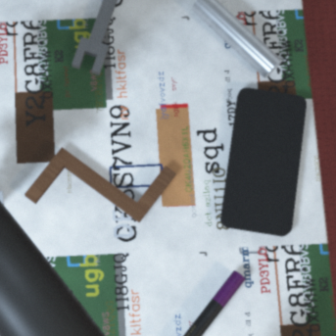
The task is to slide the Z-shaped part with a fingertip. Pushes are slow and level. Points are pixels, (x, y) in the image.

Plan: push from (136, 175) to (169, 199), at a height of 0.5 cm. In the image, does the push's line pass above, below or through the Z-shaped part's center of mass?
Above it

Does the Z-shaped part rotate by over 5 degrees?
Yes
